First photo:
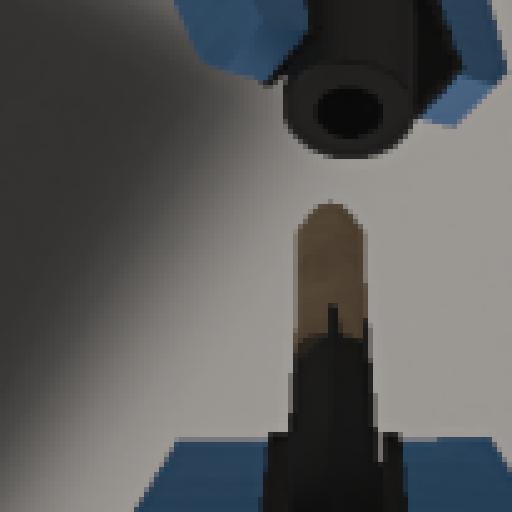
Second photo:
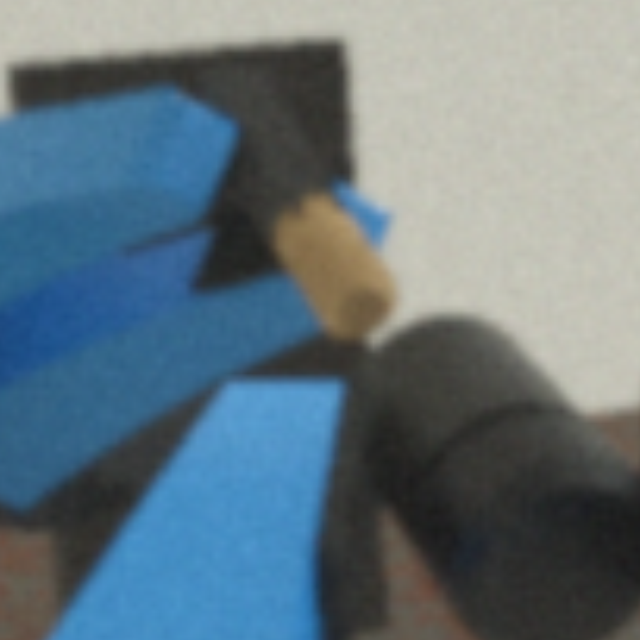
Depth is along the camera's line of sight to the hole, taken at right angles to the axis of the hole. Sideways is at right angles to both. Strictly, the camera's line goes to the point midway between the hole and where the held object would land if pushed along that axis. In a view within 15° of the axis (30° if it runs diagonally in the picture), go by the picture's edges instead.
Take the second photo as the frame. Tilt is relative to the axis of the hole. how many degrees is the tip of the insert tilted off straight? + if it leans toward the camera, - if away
+2°

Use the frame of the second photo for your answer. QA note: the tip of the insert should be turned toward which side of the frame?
Right

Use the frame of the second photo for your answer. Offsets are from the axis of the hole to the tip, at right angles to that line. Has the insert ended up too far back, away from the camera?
No
